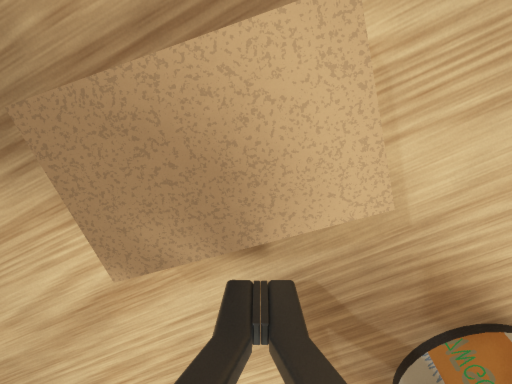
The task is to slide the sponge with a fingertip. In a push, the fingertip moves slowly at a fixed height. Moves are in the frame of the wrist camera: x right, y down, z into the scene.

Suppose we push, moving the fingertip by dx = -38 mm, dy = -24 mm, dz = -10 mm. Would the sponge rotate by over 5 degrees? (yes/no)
yes
